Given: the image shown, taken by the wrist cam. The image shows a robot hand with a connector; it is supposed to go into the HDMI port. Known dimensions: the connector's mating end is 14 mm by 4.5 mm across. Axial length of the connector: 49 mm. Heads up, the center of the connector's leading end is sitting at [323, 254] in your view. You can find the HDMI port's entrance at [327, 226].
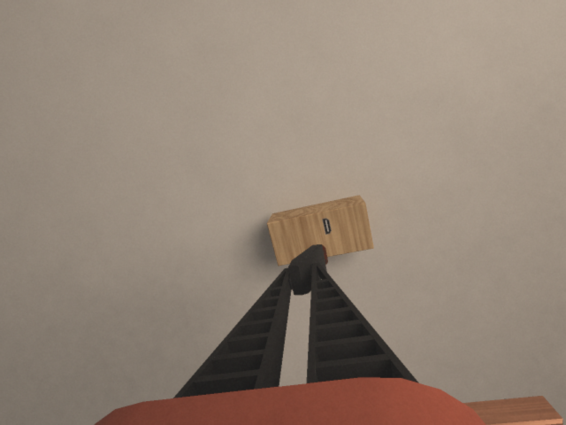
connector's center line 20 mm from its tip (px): [314, 263]
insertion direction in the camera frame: [0.11, -0.24, 0.96]
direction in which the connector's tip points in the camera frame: [0.43, -0.15, 0.89]
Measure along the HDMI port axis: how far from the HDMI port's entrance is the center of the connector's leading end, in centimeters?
Hard to tell from this far: roughly 5.30 to 8.20 cm. A closer look would help.
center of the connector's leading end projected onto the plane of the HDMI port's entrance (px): [321, 223]
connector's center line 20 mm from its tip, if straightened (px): [324, 267]
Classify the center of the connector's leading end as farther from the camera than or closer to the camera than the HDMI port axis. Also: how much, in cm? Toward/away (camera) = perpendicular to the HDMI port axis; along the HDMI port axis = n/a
0.32 cm closer
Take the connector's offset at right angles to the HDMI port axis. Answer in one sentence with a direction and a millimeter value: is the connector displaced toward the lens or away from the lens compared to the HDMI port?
It is displaced 3.2 mm toward the lens.
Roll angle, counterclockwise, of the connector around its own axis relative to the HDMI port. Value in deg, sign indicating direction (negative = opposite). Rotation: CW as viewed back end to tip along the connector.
0
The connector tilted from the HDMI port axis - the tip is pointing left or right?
right
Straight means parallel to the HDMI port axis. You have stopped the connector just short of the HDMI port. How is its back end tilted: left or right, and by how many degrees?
Left, 18°
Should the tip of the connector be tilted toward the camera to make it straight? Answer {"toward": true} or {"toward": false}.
{"toward": true}
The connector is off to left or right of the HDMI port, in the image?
Left
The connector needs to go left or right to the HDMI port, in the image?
Right
